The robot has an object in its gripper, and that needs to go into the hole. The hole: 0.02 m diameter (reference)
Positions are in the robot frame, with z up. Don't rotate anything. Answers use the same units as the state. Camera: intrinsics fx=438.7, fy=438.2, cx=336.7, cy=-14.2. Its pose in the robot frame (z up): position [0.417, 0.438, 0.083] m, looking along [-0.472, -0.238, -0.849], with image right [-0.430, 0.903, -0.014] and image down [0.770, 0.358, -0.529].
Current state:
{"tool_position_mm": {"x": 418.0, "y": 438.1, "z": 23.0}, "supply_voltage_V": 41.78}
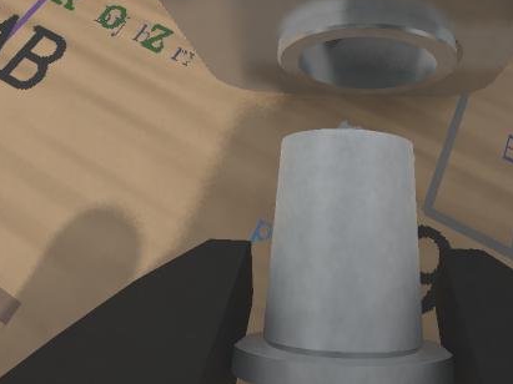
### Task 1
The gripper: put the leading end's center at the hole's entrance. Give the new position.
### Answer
{"x": 406.4, "y": 435.9, "z": 21.4}
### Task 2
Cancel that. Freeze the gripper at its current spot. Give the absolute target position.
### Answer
{"x": 418.0, "y": 438.1, "z": 23.0}
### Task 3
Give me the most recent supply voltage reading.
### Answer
41.78 V
